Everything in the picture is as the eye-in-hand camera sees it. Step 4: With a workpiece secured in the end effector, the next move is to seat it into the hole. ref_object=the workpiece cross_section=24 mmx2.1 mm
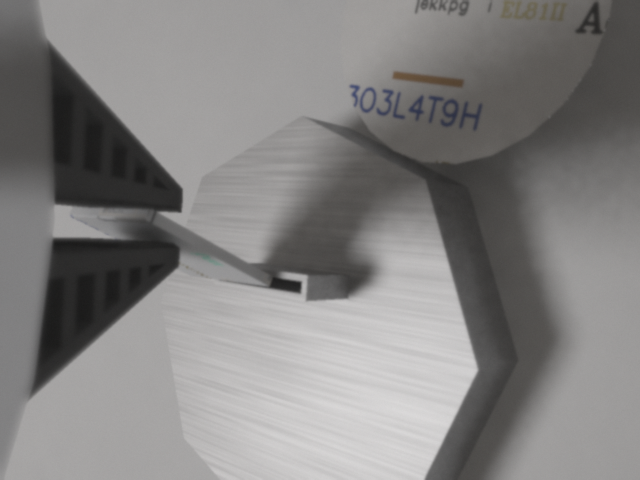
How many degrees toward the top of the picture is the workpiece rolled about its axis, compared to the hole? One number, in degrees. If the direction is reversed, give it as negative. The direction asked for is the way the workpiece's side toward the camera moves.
1
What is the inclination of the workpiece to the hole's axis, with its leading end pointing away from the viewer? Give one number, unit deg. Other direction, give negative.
4
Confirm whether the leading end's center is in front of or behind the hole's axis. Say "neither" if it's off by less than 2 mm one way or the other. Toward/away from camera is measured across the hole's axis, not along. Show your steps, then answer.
Leading end at x=230, y=276, hole at x=257, y=280
Gap along the axis ≈ 0.7 mm
Pushed straight in, it lands at x=233, y=276
Its miss has a component of 24.9 px away from the viewer
Scale that way ≈ 3.29 px/mm
Offset = 24.9 / 3.29 = 7.6 mm
So: Behind
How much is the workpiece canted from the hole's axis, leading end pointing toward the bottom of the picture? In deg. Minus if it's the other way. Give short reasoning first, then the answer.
Leading end at x=230, y=276
30 mm back along its center line: x=115, y=216
If it were straight, that would be at x=99, y=278
The difference has a component of 61.3 px toward the top of the picture
At about 5.68 px/mm, that's 61.3 / 5.68 = 10.8 mm
Its back end leans asin(10.8 / 30) = 21° that way, so its leading end points toward the bottom of the picture
So: 21
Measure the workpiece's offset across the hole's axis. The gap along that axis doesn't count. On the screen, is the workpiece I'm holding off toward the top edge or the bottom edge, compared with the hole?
top
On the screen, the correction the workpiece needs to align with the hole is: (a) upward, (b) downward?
(b) downward
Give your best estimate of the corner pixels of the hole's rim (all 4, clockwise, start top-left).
x=219, y=268, x=302, y=281, x=301, y=294, x=218, y=280
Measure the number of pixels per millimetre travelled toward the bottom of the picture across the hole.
5.0
